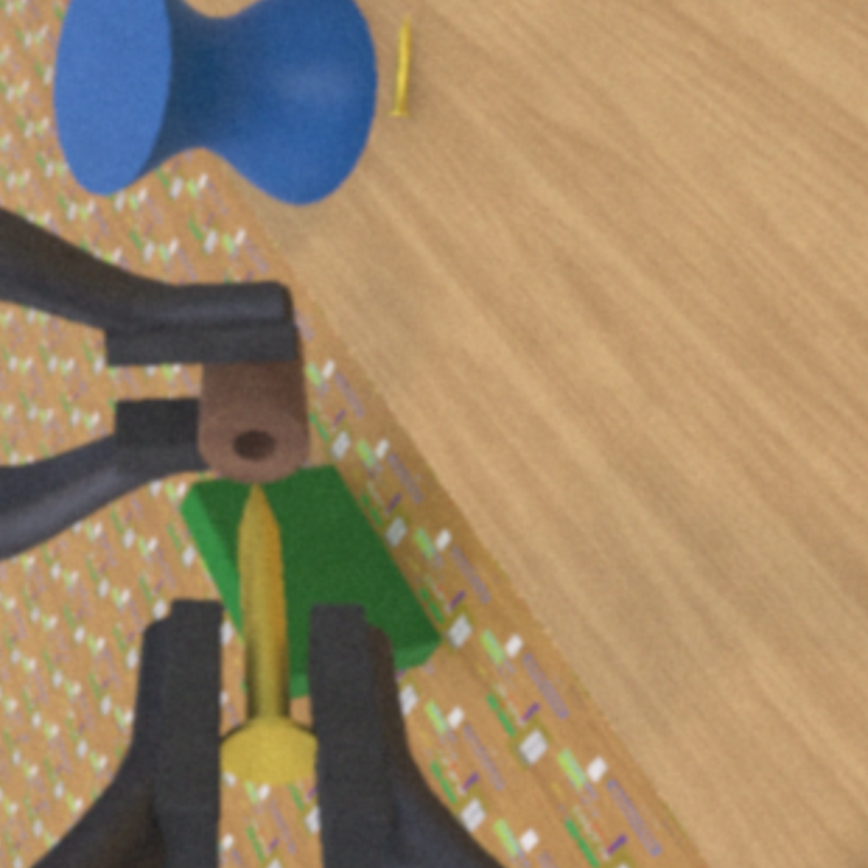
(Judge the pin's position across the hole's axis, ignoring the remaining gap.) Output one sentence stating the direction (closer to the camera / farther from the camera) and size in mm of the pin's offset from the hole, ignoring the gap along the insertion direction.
The pin is 2.9 mm closer to the camera.

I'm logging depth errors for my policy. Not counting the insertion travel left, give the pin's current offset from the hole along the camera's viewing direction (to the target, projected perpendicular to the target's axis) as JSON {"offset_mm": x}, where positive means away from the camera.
{"offset_mm": -2.9}

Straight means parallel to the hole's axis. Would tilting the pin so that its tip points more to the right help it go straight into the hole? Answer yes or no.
yes
